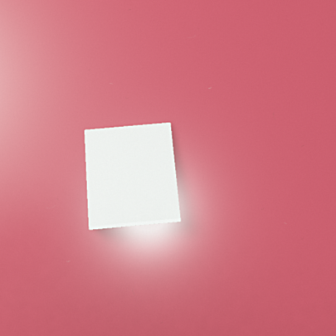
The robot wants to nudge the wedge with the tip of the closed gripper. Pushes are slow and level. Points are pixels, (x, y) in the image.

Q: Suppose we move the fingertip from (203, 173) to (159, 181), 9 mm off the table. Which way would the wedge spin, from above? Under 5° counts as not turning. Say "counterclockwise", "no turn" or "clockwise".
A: no turn
